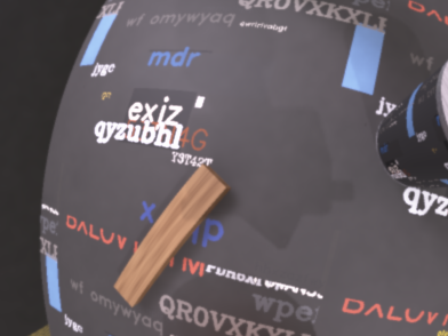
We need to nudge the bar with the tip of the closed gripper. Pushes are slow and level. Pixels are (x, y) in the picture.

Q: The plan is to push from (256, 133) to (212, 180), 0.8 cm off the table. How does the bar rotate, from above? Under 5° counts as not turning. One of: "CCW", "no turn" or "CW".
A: no turn
